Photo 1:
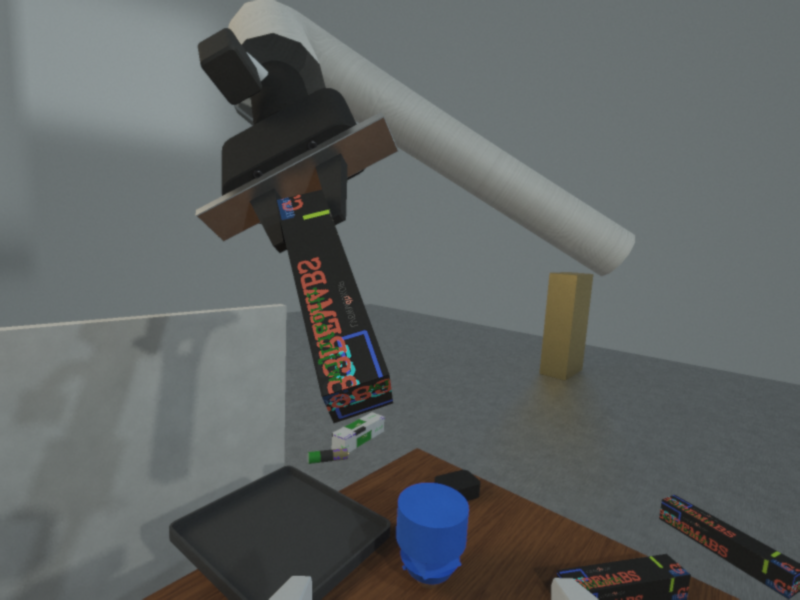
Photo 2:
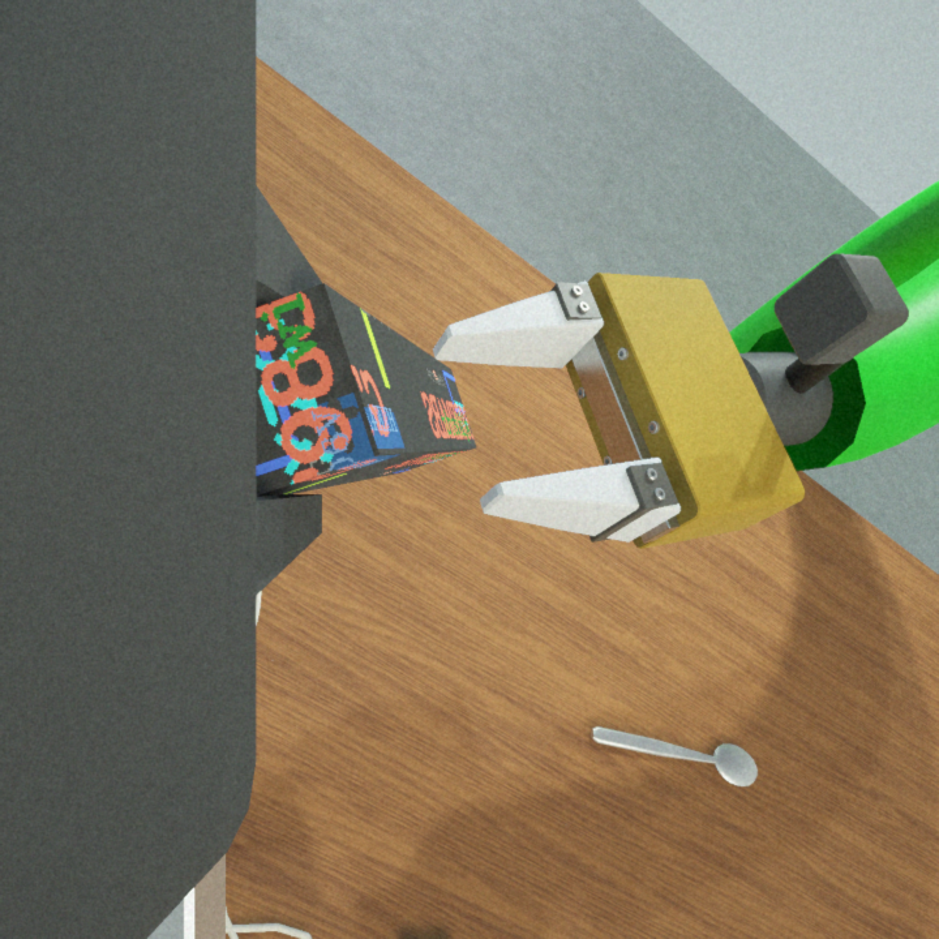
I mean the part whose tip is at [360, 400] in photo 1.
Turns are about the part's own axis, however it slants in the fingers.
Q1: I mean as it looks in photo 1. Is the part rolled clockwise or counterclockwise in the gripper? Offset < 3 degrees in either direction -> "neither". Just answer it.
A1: Clockwise
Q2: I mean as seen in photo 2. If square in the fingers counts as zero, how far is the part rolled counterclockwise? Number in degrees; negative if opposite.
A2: 18
